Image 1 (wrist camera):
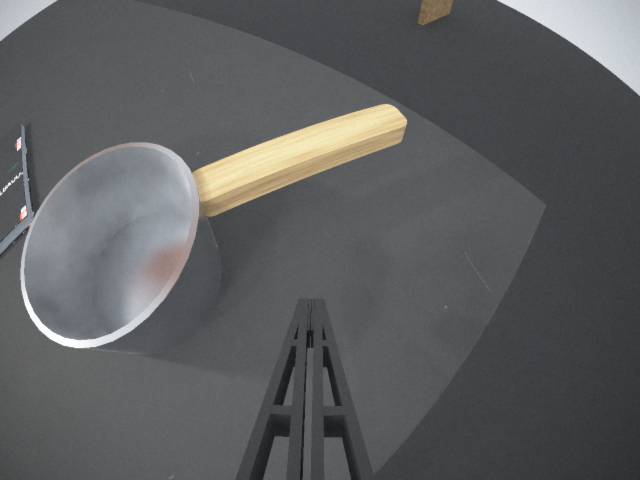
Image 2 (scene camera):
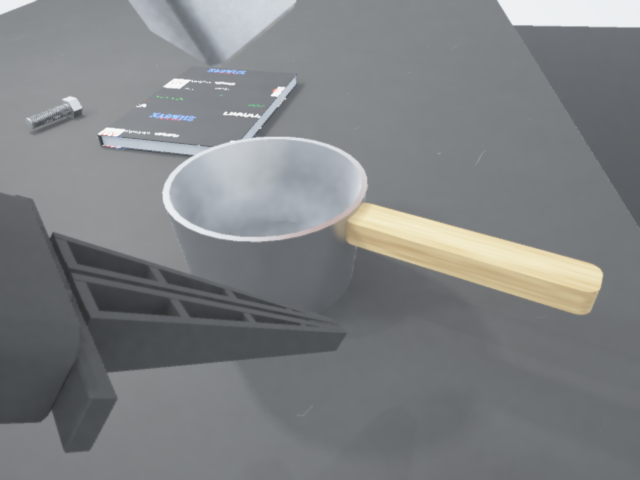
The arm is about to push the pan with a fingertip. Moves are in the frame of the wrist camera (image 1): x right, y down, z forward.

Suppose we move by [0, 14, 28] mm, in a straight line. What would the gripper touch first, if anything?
Nothing
